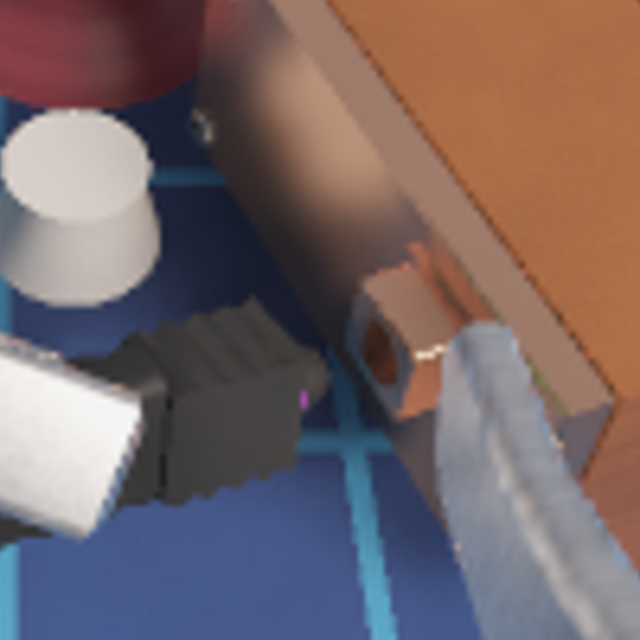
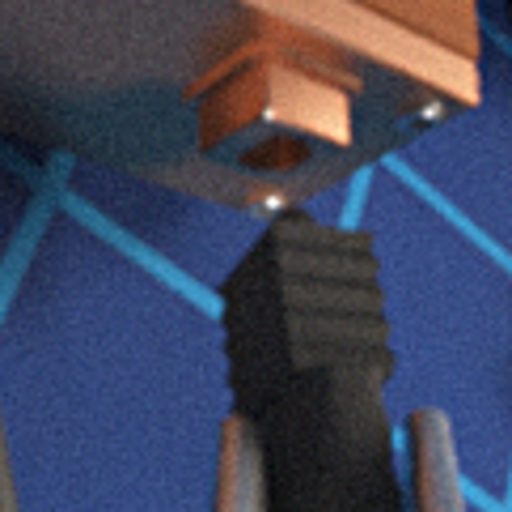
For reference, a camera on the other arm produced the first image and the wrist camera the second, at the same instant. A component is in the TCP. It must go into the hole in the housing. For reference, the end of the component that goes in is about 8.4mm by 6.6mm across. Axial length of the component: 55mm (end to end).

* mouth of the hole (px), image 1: (377, 351)
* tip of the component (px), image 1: (315, 371)
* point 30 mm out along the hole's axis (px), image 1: (158, 426)
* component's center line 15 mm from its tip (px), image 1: (209, 403)
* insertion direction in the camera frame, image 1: [0.92, -0.29, 0.27]
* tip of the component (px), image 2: (287, 218)
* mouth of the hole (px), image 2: (273, 153)
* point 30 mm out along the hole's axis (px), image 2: (281, 385)
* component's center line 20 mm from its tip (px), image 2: (308, 370)
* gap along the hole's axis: 9.2 mm
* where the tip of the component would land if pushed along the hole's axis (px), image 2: (284, 150)
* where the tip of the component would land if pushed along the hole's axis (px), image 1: (381, 348)
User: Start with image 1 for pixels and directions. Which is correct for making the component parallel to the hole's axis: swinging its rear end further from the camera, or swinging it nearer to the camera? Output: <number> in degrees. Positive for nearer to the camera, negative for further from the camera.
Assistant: -6
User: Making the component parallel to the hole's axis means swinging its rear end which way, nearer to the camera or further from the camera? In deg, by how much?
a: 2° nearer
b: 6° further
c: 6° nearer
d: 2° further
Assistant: b
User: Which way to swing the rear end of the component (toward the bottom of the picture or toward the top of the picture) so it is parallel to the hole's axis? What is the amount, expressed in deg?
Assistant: 2° down
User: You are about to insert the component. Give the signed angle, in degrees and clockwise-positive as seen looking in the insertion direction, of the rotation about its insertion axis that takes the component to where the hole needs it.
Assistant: +15°
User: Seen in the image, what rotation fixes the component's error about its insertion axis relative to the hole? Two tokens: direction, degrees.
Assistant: clockwise 15
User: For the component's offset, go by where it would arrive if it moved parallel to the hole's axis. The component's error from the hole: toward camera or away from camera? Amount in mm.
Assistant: Toward camera, 1.5 mm.
